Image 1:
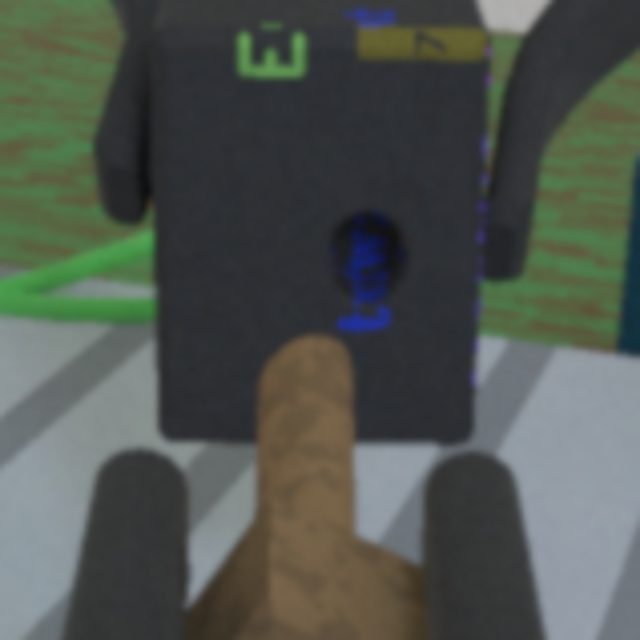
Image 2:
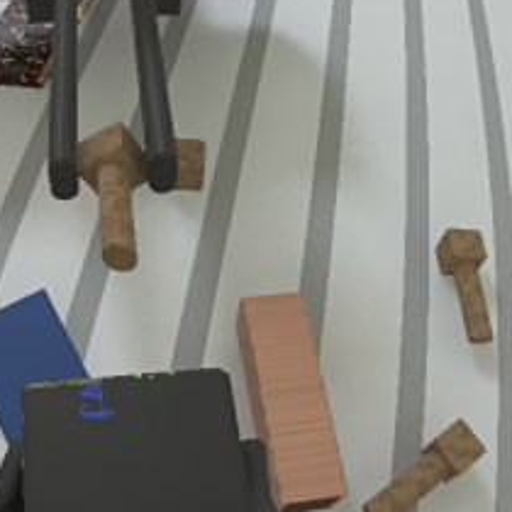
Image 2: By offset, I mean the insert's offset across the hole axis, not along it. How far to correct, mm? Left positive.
6.5 mm

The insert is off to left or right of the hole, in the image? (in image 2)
Right

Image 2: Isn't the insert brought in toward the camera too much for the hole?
Yes

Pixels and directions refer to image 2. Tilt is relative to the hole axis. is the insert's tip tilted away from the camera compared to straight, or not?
no

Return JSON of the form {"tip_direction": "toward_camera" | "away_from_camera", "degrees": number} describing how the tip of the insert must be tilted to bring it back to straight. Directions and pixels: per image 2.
{"tip_direction": "away_from_camera", "degrees": 7}

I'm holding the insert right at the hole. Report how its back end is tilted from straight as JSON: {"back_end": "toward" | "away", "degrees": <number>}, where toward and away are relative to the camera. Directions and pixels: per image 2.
{"back_end": "away", "degrees": 7}
